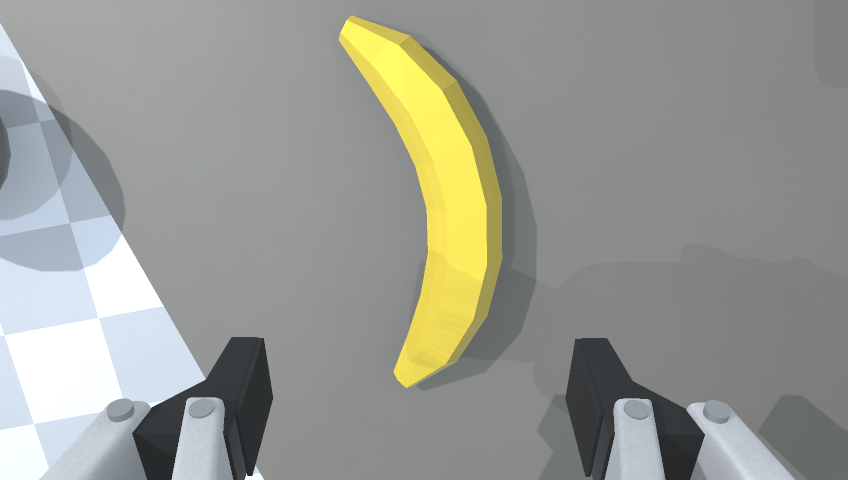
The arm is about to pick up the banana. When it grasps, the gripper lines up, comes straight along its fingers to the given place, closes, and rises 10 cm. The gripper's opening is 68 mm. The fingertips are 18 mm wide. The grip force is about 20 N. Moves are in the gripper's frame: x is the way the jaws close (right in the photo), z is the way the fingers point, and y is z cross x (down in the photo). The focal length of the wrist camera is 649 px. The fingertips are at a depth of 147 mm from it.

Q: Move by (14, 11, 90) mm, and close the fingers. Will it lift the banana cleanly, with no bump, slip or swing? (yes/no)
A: yes

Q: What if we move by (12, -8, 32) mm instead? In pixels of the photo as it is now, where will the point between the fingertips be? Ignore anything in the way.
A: (465, 262)

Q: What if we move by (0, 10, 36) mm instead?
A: (419, 306)

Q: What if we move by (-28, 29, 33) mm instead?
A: (324, 362)

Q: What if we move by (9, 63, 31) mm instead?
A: (447, 449)
